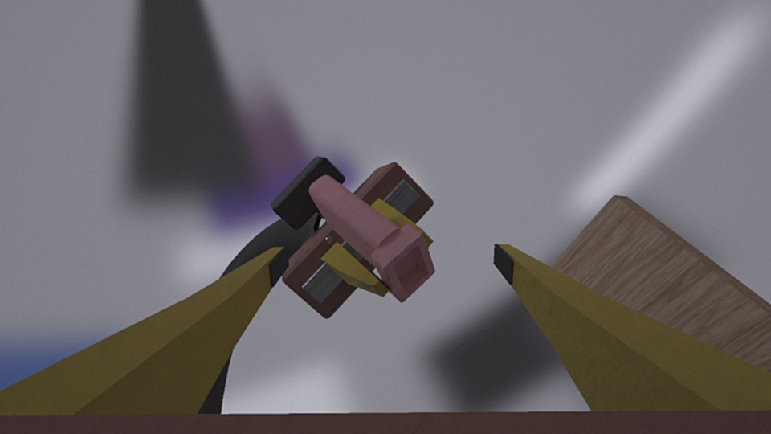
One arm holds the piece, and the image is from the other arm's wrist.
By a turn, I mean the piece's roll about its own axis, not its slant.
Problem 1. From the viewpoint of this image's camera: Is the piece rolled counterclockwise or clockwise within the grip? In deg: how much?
10° clockwise
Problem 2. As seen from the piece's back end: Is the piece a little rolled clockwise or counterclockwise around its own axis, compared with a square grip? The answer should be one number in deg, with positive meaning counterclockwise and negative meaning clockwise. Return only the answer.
10
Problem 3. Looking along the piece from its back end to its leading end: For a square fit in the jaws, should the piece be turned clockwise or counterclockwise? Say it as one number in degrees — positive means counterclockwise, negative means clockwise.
-10
